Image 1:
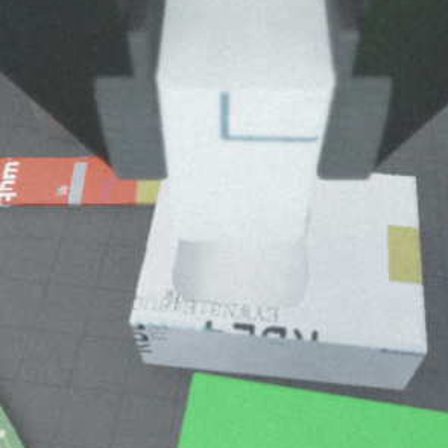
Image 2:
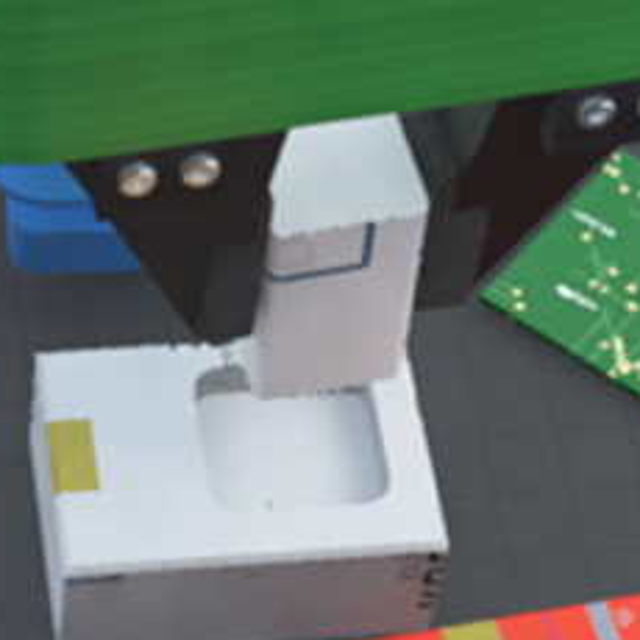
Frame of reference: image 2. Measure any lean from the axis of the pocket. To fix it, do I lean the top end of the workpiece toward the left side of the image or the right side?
Right side
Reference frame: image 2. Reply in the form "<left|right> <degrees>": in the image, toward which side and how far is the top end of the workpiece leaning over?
left 2
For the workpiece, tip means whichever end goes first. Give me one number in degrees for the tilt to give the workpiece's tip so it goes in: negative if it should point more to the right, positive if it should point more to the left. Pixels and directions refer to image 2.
+2°
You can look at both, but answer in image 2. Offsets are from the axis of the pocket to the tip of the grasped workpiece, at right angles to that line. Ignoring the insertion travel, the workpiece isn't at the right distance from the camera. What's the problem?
It's too far from the camera.
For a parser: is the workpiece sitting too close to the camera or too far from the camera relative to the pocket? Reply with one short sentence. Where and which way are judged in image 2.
It is too far from the camera.
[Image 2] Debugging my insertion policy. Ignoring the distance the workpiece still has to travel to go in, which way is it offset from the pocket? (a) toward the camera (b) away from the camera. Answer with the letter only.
b
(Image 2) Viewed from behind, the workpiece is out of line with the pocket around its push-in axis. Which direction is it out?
Counterclockwise
